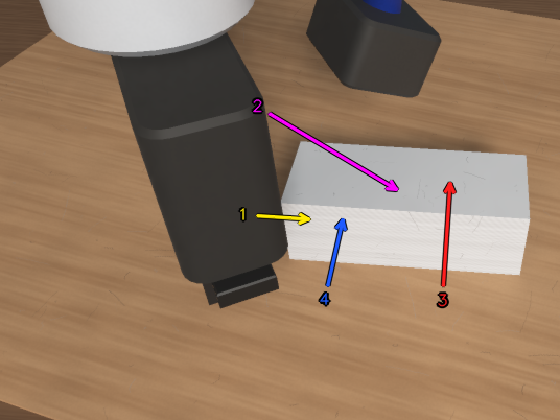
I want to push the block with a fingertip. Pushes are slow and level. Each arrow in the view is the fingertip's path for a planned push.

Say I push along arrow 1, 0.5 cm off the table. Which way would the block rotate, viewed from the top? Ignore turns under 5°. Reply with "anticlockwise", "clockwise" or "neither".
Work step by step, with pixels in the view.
The push goes from (257, 215) to (308, 219).
In the view, it goes mostly right.
The center of mass is at (408, 206). Projected to the push's height, it's at (407, 224).
The push's line passes through the center of mass.
Pushing right, through the center of mass, slides it with almost no turn.
Answer: neither
